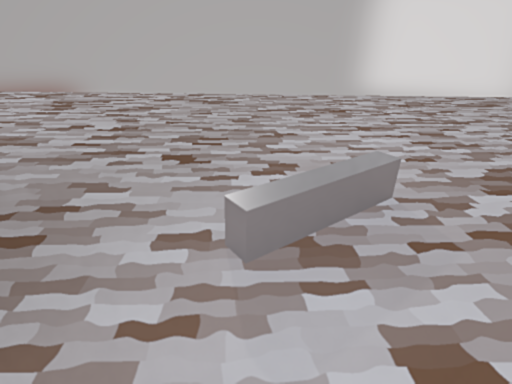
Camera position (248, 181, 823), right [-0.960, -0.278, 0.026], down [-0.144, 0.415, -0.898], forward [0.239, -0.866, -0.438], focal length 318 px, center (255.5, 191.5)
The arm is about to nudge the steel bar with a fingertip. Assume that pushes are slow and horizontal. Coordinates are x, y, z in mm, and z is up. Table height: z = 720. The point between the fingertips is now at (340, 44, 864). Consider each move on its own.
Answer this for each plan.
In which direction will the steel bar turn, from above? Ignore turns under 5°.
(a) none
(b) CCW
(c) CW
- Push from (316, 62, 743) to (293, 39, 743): a
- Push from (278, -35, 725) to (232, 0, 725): c
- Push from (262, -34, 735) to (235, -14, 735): c
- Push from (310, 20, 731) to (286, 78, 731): b
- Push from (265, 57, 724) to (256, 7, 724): c
